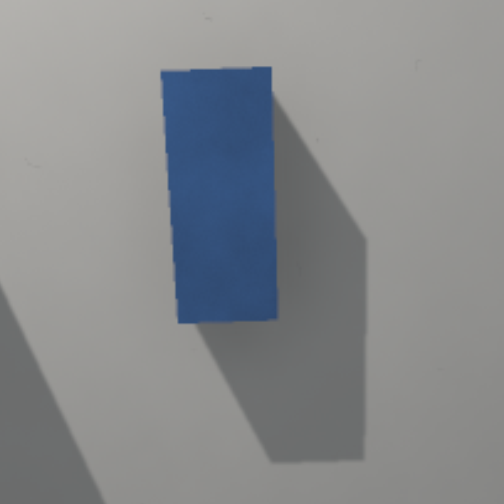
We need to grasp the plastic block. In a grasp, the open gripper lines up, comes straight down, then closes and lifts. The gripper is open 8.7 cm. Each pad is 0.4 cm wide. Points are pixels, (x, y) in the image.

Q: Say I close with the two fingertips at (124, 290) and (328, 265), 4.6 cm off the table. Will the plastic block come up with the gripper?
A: No.
